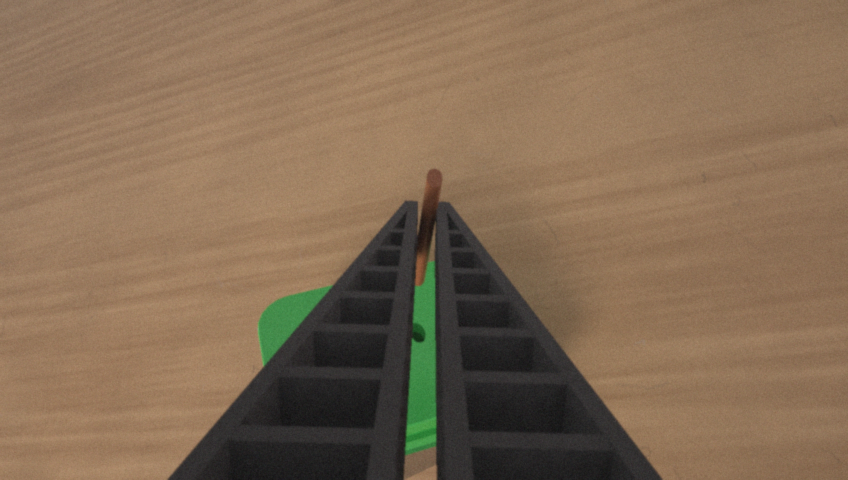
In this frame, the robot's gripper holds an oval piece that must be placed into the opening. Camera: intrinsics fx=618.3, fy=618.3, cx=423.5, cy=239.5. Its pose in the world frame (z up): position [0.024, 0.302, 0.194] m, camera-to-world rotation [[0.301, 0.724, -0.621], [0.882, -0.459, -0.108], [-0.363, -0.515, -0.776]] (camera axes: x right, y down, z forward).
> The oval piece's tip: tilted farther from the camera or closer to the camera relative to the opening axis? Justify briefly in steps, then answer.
If it were straight, the oval piece would be seen about 37° from end-on
It's seen about 39° from end-on
Its tail end leans 39 - 37 = 2° farther from the camera, so its tip points closer to the camera
Final answer: Closer
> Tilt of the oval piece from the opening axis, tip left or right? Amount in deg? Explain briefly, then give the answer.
Tip at (418, 276)
30 mm back along its center line: (430, 204)
If it were straight, that would be at (419, 205)
The difference has a component of 11.1 px right
At about 3.86 px/mm, that's 11.1 / 3.86 = 2.9 mm
Its tail end leans asin(2.9 / 30) = 6° that way, so its tip points left
Final answer: Left, 6 degrees
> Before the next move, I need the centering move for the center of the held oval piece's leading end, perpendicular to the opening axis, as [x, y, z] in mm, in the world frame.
[0.0, -0.1, 0.0]
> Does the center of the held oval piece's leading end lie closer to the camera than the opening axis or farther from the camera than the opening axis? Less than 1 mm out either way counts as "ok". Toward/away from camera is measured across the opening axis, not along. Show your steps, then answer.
Tip at (418, 276), opening at (417, 332)
Gap along the axis ≈ 30.4 mm
Pushed straight in, it lands at (417, 332)
Its miss has a component of 0.1 px farther from the camera
Scale that way ≈ 2.57 px/mm
Offset = 0.1 / 2.57 = 0.0 mm
Final answer: ok
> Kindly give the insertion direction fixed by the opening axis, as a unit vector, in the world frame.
[0.00, -0.39, -0.92]
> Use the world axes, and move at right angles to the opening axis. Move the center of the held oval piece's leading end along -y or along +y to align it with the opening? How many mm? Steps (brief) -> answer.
Move right ≈ -0.1 mm, along [0.30, 0.88, -0.38]
Move farther from the camera ≈ 0.0 mm, along [-0.95, 0.28, -0.12]
y: -0.1 × 0.88 + 0.0 × 0.28 = -0.1 mm
Final answer: -y, 0.1 mm
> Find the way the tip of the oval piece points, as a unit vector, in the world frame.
[0.00, -0.48, -0.88]
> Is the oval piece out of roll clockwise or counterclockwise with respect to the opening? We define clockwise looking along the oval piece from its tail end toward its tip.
Clockwise
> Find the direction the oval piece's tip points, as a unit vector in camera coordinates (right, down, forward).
[-0.11, 0.67, 0.73]
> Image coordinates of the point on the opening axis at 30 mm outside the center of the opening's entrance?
(418, 277)
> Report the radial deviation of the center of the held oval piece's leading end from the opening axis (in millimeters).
0.1 mm
